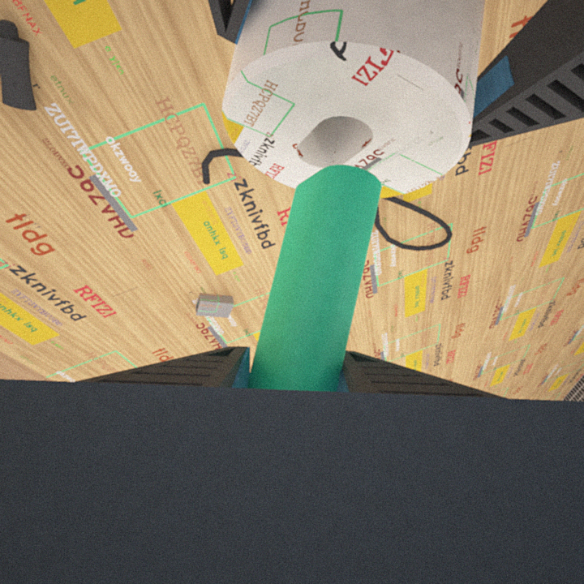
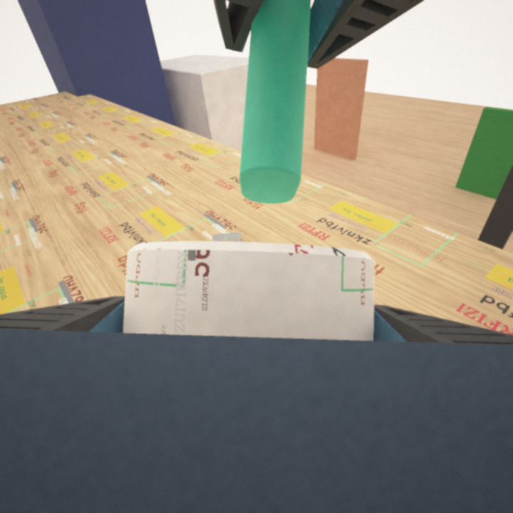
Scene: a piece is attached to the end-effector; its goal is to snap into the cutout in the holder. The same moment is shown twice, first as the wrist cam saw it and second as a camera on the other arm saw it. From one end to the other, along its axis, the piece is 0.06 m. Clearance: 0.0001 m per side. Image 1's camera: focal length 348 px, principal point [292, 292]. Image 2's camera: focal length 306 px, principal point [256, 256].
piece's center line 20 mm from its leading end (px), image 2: [274, 111]
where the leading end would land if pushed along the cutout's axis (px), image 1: [345, 127]
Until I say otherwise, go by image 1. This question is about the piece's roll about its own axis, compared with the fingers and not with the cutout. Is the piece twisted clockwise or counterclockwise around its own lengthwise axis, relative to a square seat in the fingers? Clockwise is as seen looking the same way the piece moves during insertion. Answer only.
clockwise
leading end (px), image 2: [268, 189]
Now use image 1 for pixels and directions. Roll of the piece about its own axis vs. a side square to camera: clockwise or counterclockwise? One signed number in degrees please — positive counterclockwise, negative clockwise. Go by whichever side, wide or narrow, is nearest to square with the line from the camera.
-26.4
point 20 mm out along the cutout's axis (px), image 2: [263, 178]
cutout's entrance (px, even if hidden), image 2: [260, 252]
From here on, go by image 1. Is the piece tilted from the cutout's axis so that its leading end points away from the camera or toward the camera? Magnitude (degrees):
2.6 degrees toward
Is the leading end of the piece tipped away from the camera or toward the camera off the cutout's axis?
toward
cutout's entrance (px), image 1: [332, 145]
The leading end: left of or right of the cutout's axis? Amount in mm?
2.6 mm right
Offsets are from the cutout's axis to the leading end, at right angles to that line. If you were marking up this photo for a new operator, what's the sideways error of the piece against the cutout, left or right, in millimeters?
Right, 2.6 mm
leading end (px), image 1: [335, 187]
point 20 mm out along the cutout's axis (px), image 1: [319, 219]
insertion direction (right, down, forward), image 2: [-0.03, 1.00, -0.05]
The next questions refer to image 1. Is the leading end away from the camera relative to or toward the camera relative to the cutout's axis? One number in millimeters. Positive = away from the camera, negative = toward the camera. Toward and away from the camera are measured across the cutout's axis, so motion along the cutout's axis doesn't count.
-7.9
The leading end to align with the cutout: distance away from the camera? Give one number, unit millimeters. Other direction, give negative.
7.9
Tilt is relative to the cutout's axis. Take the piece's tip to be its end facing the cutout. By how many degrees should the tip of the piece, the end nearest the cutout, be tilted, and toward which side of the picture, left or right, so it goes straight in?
3.6° to the left
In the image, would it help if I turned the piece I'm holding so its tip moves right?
No
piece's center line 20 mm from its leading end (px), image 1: [315, 272]
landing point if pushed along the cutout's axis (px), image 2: [266, 250]
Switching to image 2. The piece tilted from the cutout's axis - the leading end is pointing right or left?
left
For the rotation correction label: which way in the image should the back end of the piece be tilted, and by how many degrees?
Left, 1.9°
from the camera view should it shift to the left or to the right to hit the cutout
to the left
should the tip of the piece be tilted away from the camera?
yes
